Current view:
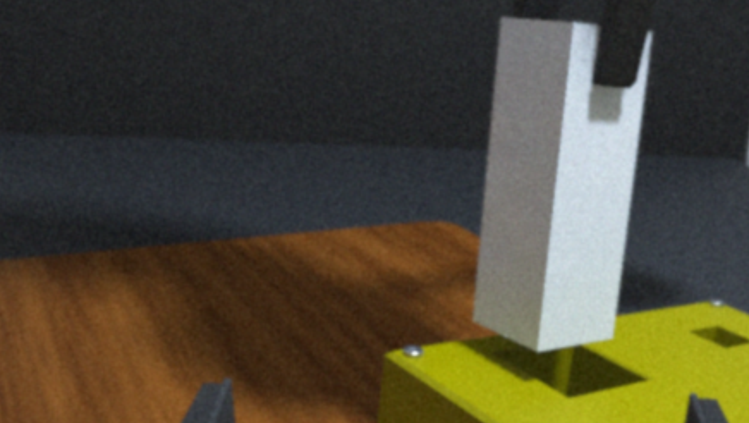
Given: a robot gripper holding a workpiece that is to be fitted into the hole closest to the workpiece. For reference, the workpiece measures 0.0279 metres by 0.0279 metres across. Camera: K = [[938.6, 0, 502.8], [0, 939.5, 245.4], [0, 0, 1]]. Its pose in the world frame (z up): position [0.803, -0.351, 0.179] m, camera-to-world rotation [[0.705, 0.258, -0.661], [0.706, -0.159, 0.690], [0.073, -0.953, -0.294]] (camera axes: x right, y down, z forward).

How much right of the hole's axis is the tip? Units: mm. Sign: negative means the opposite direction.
-9.8
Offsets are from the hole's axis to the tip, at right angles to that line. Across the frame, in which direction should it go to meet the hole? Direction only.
right
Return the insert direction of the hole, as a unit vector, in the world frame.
[-0.01, -0.07, -1.00]
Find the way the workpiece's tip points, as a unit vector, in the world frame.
[0.04, -0.08, -1.00]
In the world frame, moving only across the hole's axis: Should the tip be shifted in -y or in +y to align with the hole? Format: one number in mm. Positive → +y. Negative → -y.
5.5
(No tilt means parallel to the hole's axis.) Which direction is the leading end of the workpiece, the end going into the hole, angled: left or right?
right
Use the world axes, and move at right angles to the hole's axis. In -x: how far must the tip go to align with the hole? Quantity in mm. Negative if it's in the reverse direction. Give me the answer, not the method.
-8.2
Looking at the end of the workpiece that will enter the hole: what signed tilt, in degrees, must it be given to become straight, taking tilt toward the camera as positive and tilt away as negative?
-2.0°
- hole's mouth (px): (572, 365)
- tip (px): (542, 329)
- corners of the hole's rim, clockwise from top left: (494, 353), (574, 339), (650, 378), (569, 396)
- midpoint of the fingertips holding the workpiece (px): (569, 76)
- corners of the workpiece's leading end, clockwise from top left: (472, 321), (546, 310), (612, 338), (537, 351)
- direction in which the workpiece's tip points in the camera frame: [-0.10, 0.97, 0.21]
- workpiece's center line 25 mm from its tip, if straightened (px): (554, 244)
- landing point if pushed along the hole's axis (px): (537, 359)
